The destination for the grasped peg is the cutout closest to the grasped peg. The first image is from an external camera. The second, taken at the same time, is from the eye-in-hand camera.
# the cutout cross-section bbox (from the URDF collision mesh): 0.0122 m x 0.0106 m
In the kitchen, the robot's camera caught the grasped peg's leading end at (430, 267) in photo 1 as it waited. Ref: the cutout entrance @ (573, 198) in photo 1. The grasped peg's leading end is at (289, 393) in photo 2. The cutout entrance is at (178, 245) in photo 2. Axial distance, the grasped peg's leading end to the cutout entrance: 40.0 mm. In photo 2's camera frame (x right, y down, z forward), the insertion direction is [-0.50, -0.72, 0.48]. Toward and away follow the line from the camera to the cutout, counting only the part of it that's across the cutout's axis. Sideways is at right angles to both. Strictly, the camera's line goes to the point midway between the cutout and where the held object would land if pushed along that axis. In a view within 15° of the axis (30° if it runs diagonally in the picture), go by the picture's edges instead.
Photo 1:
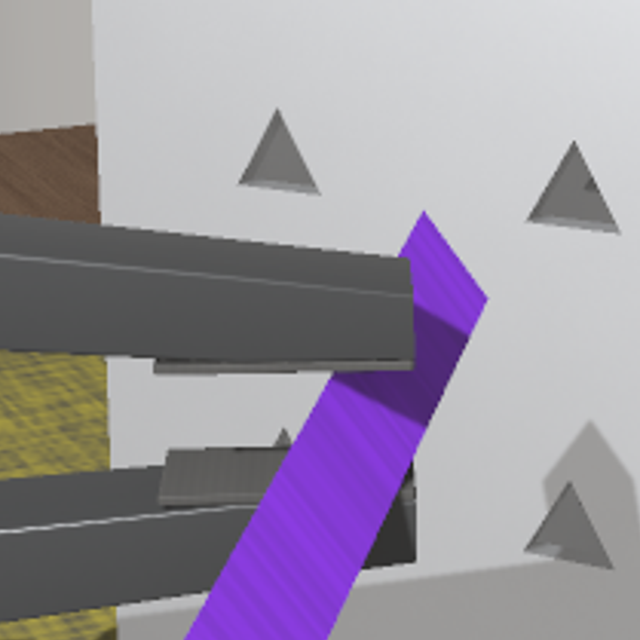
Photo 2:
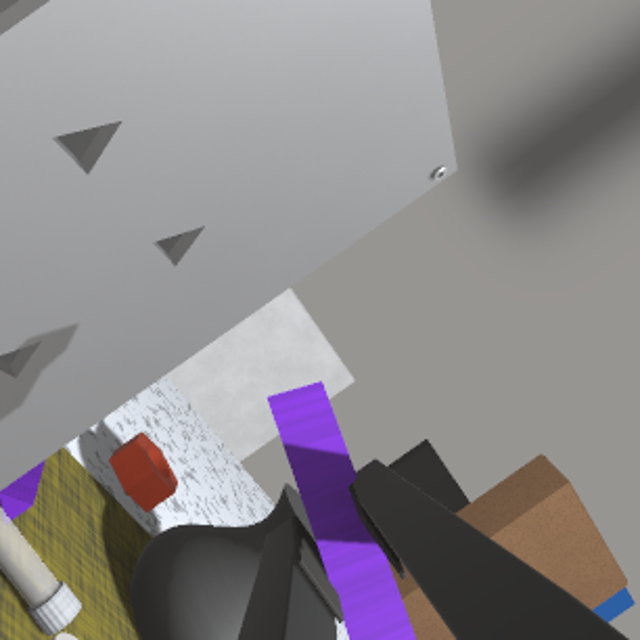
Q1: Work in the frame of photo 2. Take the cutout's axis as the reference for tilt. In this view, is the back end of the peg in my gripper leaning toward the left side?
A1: Yes

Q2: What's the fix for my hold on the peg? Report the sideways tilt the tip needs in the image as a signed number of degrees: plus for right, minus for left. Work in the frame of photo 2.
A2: -14°

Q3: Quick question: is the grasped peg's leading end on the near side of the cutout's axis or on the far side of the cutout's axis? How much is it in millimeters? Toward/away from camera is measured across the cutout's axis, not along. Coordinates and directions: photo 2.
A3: far side, 2 mm

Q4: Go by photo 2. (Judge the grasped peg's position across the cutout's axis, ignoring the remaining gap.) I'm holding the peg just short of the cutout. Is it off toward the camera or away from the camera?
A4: It's off away from the camera.

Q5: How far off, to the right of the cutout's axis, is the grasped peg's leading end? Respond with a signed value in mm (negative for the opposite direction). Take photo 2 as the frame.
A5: 3

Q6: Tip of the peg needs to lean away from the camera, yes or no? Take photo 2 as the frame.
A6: Yes

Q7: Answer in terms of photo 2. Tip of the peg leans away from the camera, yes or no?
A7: No
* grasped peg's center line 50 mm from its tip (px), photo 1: (266, 578)
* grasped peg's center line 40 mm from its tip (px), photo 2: (366, 612)
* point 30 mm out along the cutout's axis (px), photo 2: (249, 356)
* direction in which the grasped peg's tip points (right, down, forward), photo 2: [-0.32, -0.90, 0.29]
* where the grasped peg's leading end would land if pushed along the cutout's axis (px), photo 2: (191, 242)
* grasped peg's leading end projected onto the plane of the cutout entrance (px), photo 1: (589, 180)

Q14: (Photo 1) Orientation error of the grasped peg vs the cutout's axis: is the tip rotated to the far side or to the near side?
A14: far side

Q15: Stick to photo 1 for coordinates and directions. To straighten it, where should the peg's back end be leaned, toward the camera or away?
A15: It should be leaned away from the camera.

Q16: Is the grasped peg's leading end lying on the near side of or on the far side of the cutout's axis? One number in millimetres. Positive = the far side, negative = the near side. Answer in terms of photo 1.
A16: -3

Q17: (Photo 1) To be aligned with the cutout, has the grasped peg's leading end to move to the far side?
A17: yes

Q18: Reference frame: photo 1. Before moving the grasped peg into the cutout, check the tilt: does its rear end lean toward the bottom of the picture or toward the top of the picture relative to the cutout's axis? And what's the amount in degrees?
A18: down, 18 degrees
